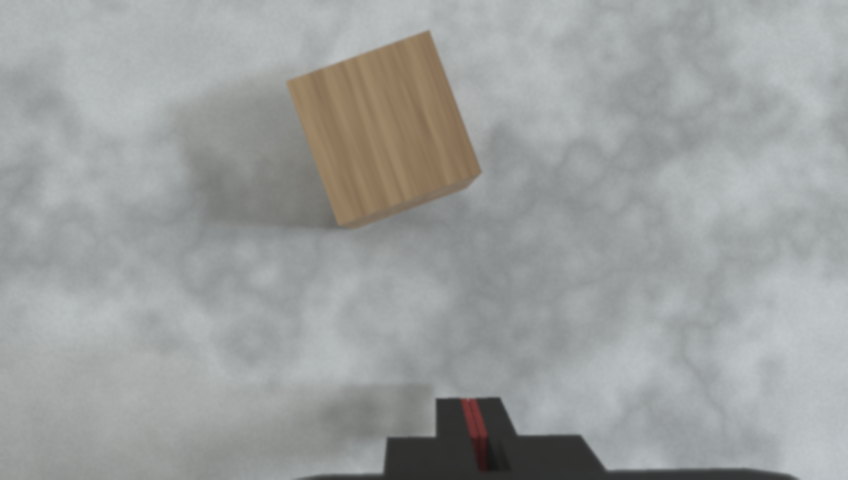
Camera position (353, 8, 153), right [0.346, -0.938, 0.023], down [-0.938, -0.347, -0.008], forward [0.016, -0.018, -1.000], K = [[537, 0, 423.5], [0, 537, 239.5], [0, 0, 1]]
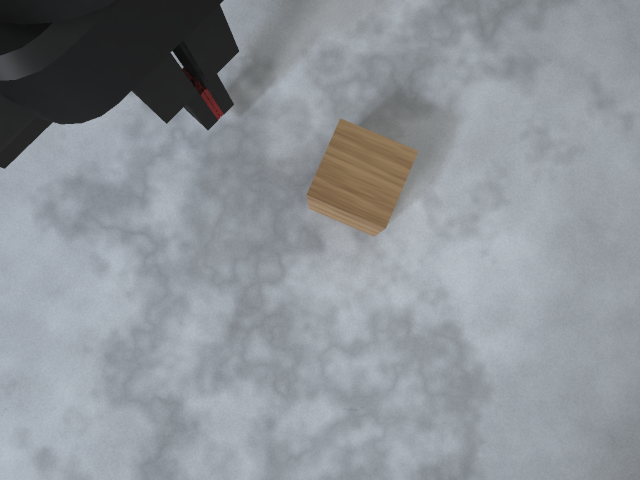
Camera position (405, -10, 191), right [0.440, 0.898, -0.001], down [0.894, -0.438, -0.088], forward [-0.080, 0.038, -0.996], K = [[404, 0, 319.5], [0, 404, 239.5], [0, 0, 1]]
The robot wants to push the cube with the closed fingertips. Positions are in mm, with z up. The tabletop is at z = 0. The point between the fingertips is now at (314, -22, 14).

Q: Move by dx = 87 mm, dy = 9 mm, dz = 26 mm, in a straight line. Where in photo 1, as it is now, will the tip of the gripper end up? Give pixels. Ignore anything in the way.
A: (582, 64)

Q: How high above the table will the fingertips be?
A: 40 mm

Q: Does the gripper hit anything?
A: No.

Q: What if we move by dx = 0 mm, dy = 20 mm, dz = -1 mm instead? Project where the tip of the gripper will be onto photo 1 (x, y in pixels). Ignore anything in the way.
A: (395, 396)

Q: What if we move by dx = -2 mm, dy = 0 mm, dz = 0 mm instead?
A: (465, 430)

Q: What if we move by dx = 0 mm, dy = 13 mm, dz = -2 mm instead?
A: (420, 405)
